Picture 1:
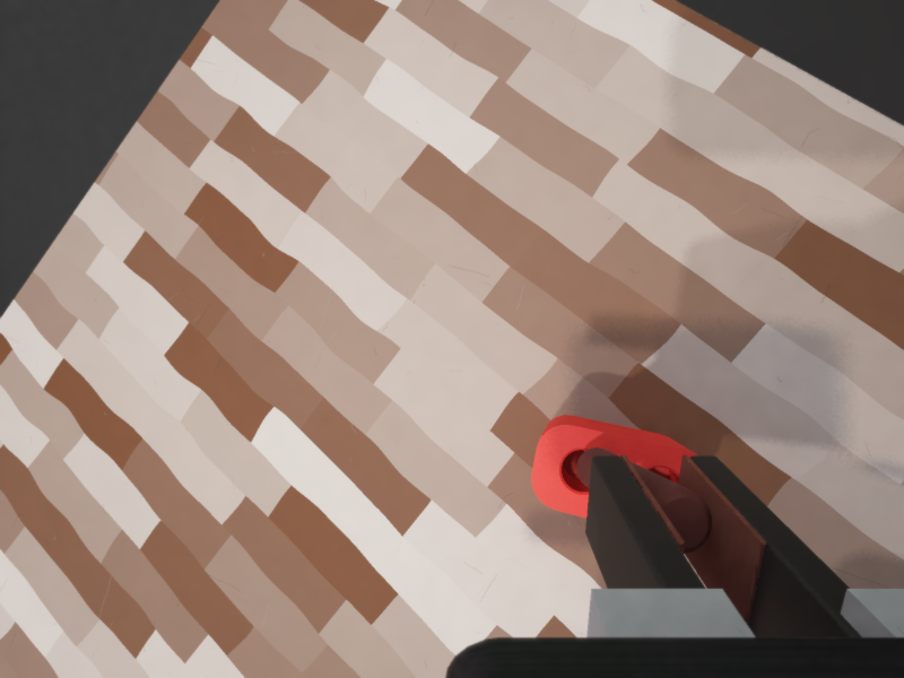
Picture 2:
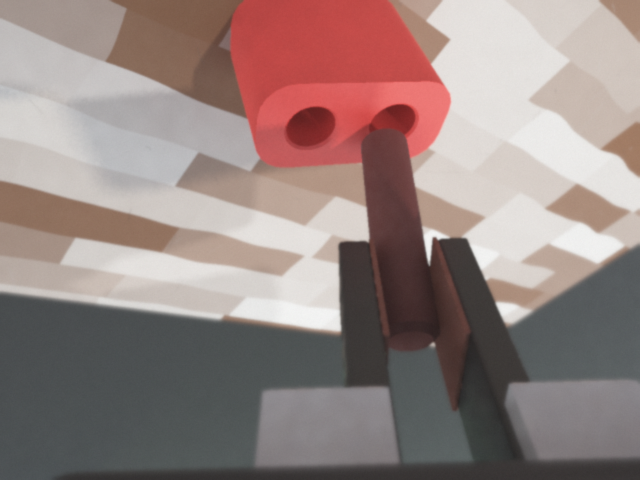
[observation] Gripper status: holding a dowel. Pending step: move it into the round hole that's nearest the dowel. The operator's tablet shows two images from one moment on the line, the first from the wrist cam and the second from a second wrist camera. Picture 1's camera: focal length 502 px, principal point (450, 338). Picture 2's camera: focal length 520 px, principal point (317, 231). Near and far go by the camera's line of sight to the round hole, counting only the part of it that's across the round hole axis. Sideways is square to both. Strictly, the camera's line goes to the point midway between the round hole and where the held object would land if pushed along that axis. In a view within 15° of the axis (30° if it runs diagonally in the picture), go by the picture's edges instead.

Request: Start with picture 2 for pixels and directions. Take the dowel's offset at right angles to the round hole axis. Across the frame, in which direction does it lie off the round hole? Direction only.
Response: left
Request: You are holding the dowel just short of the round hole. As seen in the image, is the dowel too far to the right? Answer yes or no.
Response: No
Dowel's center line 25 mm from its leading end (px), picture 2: (394, 221)
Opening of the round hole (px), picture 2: (393, 125)
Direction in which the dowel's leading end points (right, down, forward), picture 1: [0.00, 0.07, 1.00]
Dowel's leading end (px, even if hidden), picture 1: (595, 467)
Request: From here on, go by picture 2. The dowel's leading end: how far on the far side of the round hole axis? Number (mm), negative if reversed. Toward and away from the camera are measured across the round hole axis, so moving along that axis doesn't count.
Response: 0
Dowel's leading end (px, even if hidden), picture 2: (383, 142)
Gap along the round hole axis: 3 mm
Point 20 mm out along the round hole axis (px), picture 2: (422, 183)
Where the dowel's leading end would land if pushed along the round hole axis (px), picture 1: (595, 465)
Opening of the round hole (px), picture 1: (582, 471)
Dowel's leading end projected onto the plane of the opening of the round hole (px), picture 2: (379, 133)
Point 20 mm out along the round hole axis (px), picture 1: (584, 486)
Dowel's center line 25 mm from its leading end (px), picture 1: (627, 487)
